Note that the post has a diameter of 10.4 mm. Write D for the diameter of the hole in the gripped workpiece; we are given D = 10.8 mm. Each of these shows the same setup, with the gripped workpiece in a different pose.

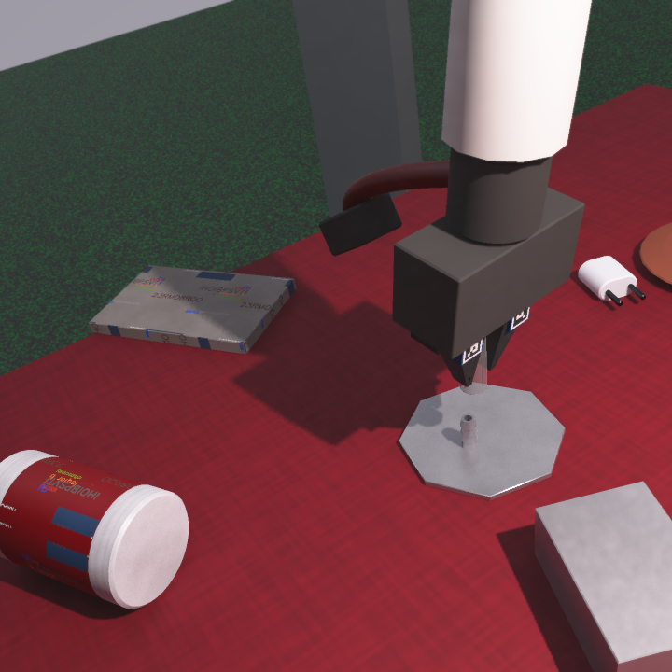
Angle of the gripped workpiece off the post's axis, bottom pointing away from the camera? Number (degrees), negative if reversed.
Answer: -2

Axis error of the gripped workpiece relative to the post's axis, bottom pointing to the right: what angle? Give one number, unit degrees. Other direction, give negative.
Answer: -1

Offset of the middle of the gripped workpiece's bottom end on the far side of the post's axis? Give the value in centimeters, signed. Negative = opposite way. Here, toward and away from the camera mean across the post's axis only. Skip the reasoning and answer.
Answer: -0.13

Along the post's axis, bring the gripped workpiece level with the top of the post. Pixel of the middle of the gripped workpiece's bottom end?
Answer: [475, 419]

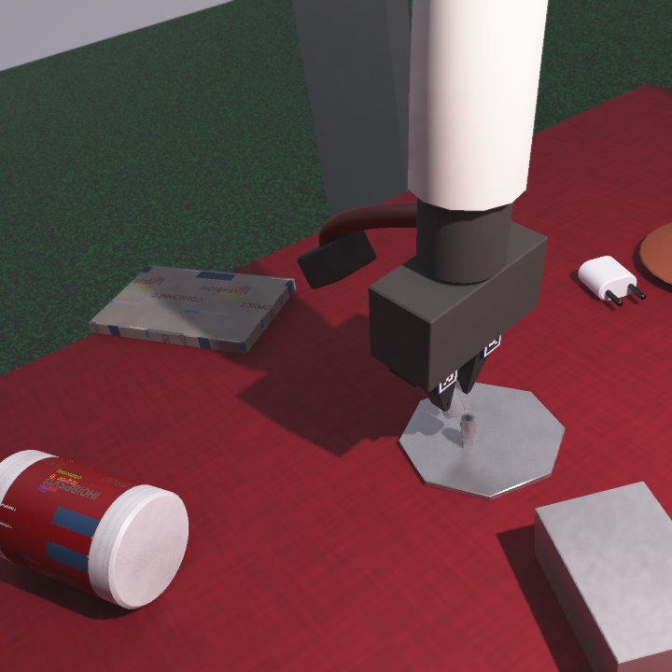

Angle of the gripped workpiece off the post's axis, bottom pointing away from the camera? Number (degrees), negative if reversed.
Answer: -21

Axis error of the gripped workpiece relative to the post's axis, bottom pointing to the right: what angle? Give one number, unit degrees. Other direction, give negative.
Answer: +17

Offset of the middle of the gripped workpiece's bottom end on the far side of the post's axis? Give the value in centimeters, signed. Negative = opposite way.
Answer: +0.18

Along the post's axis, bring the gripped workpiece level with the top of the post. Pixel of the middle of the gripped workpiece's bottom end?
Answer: [457, 416]

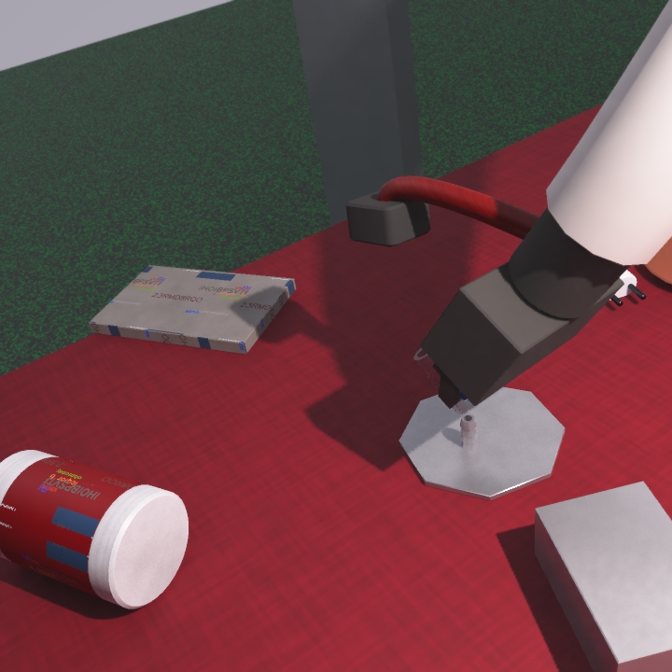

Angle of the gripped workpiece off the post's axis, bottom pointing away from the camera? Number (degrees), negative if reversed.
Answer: -12

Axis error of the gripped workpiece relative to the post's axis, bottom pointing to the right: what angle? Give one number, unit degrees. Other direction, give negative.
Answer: +31

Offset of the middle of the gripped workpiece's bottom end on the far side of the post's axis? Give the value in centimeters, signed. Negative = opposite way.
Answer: 0.00

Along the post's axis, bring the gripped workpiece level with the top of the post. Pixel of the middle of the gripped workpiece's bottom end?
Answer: [468, 418]

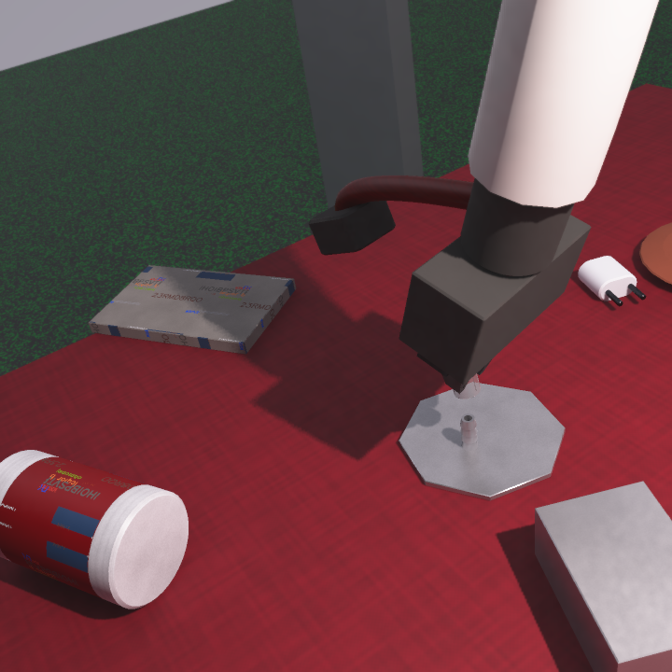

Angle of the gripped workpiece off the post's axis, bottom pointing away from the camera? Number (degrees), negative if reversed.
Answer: -6

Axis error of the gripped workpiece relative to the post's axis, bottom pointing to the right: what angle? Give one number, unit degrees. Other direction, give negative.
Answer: +9

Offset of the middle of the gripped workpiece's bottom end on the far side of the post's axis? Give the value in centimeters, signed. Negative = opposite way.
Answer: +0.18

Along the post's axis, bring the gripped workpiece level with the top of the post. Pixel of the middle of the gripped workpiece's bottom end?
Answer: [469, 416]

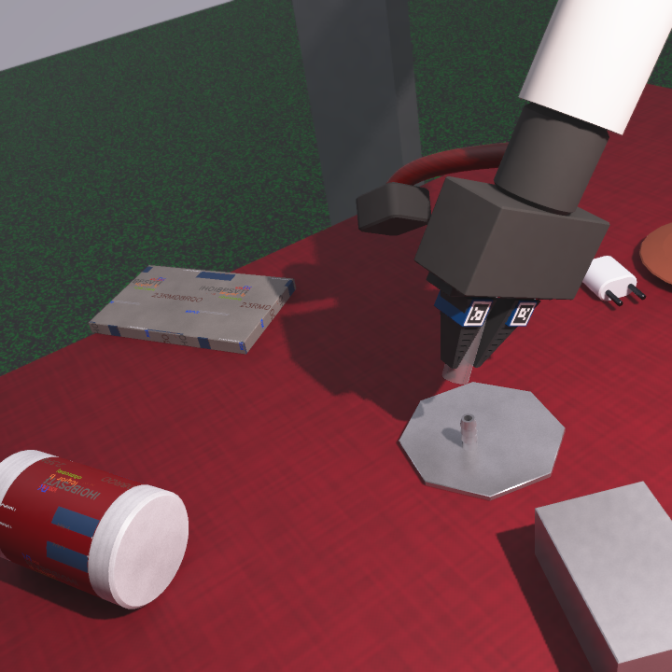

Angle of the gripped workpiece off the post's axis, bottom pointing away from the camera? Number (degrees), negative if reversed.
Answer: -22

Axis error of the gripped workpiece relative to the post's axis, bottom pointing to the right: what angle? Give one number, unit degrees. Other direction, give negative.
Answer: -19

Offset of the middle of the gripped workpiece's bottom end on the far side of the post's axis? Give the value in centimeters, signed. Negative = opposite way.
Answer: +0.32

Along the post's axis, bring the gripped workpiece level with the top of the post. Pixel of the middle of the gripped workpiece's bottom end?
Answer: [457, 415]

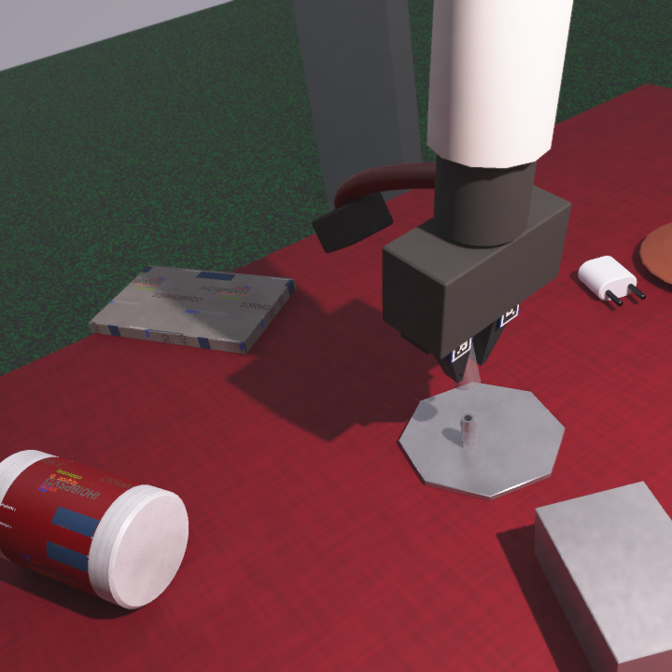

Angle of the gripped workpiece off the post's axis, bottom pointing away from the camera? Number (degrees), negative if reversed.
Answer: -12

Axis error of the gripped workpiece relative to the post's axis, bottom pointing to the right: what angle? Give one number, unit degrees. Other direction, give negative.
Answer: +8

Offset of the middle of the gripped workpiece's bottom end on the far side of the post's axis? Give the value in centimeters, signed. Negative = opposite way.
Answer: +0.37

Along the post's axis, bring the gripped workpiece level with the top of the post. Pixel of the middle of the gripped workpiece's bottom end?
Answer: [469, 413]

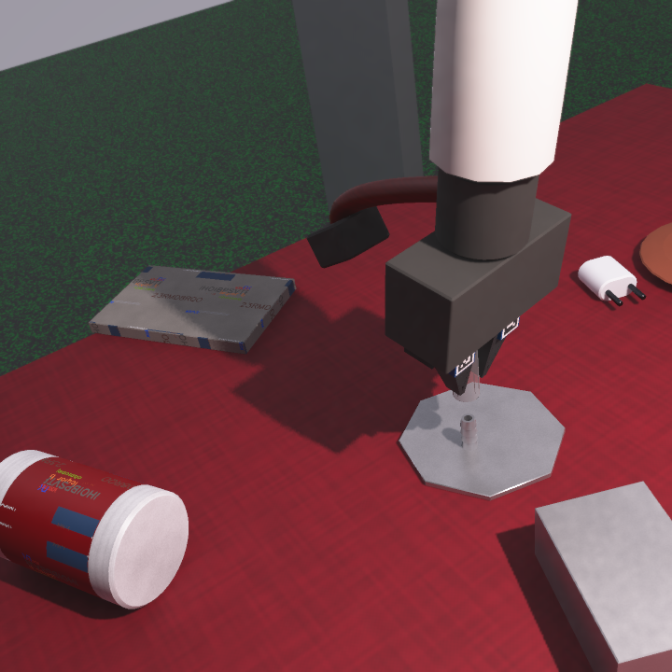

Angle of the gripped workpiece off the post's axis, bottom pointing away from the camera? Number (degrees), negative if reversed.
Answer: 0

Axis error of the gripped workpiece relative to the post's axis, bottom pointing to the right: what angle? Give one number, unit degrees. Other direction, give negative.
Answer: 0

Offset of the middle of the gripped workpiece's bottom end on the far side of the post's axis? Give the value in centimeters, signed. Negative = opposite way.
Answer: 0.00

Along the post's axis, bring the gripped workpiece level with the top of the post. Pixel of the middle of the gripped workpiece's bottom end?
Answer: [468, 418]

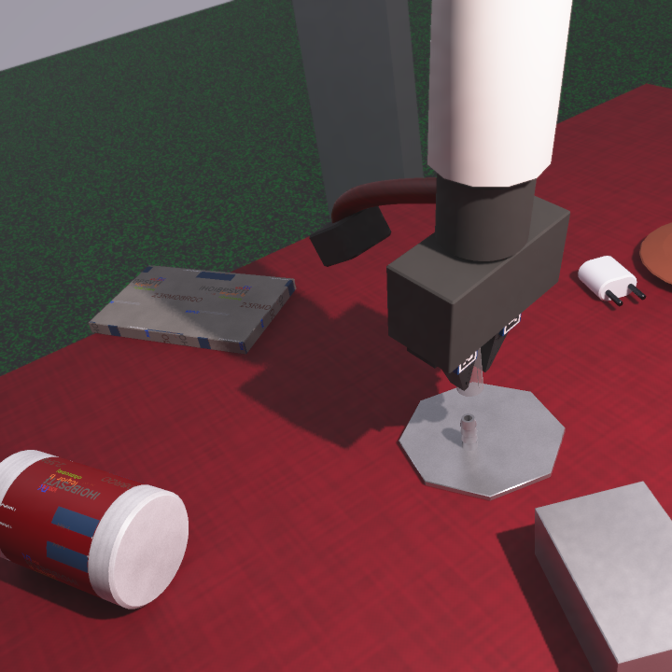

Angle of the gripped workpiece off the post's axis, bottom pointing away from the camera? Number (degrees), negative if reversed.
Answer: +2

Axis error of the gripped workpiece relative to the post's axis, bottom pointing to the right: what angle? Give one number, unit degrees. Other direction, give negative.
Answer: +1

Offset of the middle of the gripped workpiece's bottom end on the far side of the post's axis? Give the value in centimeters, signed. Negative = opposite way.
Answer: +0.78

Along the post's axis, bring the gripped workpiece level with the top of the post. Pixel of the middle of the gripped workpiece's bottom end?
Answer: [471, 409]
